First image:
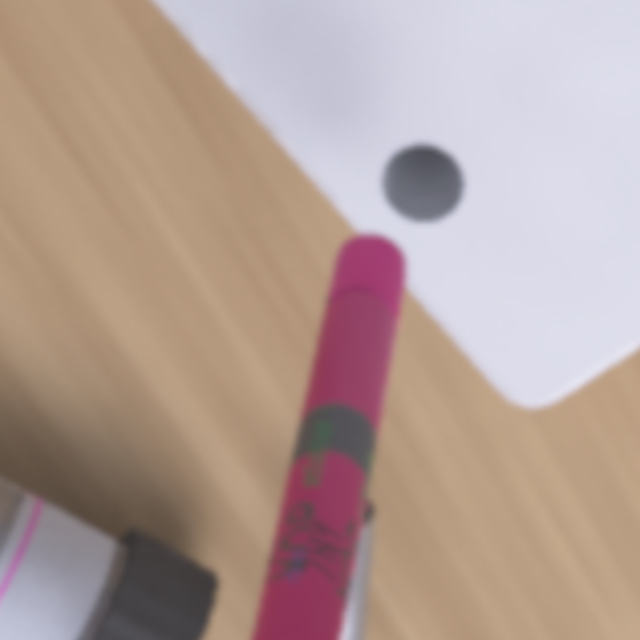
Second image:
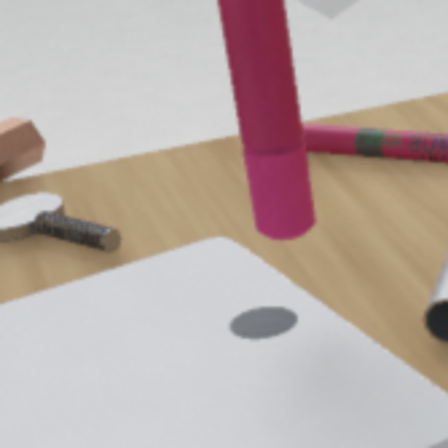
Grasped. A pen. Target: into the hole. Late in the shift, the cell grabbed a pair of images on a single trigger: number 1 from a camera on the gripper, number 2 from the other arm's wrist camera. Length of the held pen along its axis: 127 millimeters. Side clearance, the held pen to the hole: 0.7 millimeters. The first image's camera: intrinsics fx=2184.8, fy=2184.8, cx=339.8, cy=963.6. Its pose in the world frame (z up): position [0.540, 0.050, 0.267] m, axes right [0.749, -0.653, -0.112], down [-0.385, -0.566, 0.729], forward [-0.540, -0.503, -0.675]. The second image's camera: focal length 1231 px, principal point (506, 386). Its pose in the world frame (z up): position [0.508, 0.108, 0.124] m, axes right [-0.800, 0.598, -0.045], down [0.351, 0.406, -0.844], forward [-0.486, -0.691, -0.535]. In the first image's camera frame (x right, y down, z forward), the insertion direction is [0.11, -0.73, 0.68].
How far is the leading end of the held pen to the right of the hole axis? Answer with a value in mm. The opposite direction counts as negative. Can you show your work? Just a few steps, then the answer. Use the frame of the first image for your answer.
Leading end at (372, 261), hole at (423, 184)
Gap along the axis ≈ 12.0 mm
Pushed straight in, it lands at (383, 205)
Its miss has a component of 34.8 px to the left
Scale that way ≈ 9.22 px/mm
Offset = 34.8 / 9.22 = 3.8 mm
So: -3.8
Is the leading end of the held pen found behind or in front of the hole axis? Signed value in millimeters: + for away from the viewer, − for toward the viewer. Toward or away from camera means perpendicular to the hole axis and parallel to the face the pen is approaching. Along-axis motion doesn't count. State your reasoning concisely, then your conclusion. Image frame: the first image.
The first image: leading end at (372, 261), hole at (423, 184)
The second image: leading end at (287, 231), hole at (263, 322)
Let g be the gap along the axis, d the offset away from the first image's camera, and s the offset to the right in the first image
s ≈ -3.8 mm
In the first image it looks 8.5 mm out along the axis: 0.47 g + 0.88 d + 0.01 s = 8.5
In the second image it looks 11.2 mm out along the axis: 0.88 g + 0.42 d + 0.22 s = 11.2
Solving: g = 12.1 mm, d = 3.2 mm
So: 3.2
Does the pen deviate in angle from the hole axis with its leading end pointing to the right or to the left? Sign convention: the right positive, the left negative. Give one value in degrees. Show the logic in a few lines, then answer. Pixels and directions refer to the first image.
Leading end at (372, 261)
50 mm back along its center line: (315, 546)
If it were straight, that would be at (315, 546)
The difference has a component of 0.0 px to the left
At about 11.14 px/mm, that's 0.0 / 11.14 = 0.0 mm
Its rear end leans asin(0.0 / 50) = 0° that way
So: 0
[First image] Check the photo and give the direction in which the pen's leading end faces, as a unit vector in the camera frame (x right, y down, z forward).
[0.11, -0.73, 0.68]
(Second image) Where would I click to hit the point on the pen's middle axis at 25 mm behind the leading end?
(257, 38)
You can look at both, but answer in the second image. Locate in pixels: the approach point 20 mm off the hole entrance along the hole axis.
(239, 181)
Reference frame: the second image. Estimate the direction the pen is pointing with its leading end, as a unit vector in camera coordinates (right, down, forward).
[0.05, 0.84, 0.53]
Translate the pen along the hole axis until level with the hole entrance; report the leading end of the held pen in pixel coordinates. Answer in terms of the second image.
(299, 312)
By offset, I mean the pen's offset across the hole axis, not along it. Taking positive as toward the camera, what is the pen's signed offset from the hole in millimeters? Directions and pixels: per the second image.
-1.3 mm
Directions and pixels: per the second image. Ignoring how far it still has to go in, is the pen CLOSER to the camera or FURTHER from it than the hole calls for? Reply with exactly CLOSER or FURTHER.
FURTHER
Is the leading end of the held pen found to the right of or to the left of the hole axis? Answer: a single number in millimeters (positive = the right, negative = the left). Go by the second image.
4.9
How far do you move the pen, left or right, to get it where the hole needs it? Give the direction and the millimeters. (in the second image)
4.9 mm left
